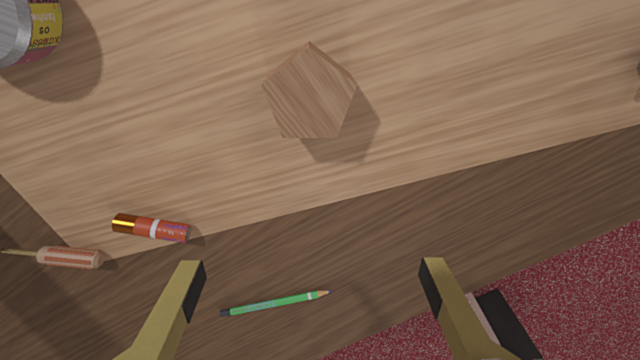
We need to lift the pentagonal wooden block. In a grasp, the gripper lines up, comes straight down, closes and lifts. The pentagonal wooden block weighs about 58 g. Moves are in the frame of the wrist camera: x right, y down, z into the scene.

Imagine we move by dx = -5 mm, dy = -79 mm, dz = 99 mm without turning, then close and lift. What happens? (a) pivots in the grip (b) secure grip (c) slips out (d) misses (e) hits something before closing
b

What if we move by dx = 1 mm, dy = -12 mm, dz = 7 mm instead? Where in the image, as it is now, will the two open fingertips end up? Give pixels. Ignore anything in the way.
(211, 240) and (416, 238)

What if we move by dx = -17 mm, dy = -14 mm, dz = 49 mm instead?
(207, 221) and (365, 220)

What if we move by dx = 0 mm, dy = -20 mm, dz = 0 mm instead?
(204, 225) and (419, 223)

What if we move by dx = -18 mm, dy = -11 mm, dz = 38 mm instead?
(198, 229) and (366, 227)

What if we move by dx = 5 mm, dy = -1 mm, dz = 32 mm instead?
(237, 249) and (410, 247)

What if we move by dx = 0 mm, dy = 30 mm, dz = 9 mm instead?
(211, 327) and (413, 324)

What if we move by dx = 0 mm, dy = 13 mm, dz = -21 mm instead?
(184, 320) and (437, 316)
